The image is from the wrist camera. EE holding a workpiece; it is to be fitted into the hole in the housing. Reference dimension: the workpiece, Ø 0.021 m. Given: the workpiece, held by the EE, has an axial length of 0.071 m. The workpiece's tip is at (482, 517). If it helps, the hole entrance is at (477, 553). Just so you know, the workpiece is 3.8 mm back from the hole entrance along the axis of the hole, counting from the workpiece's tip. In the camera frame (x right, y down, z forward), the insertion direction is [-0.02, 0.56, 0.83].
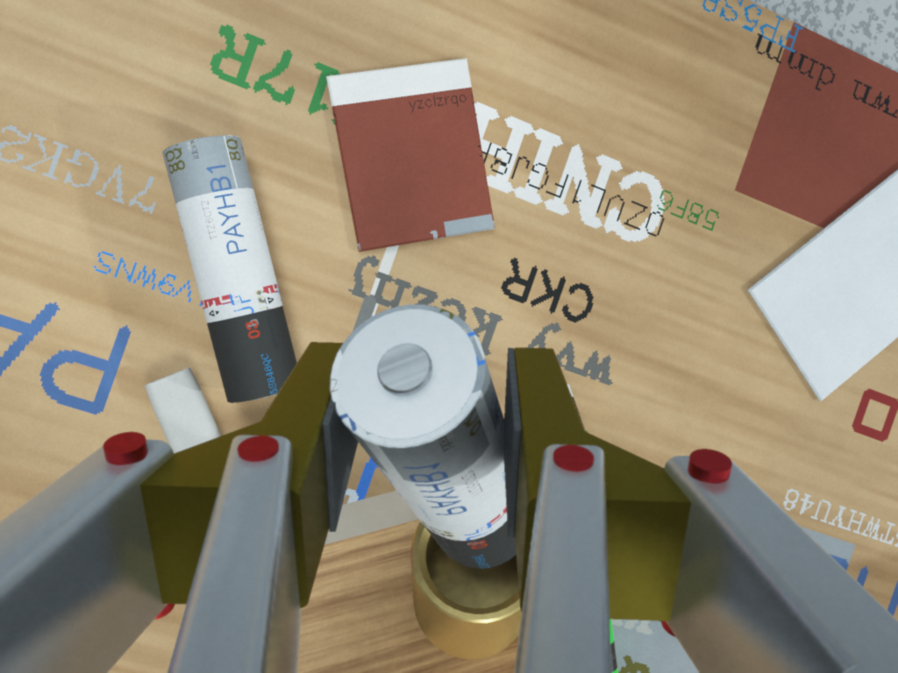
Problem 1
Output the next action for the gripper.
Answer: Tilt the workpiece's rear end 10.5 degrees right and 7.0 degrees farther from the camera, pivoting on its leading end. Move the workpiece 6.3 mm closer to the camera. Then push it straight in.
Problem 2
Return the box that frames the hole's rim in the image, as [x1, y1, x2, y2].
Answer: [426, 503, 530, 605]
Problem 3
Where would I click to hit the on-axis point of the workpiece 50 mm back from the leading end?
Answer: (435, 428)
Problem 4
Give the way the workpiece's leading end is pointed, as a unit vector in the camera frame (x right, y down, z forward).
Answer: [0.18, 0.47, 0.86]
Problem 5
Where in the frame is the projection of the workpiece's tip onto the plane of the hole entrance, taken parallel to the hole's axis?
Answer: (481, 524)
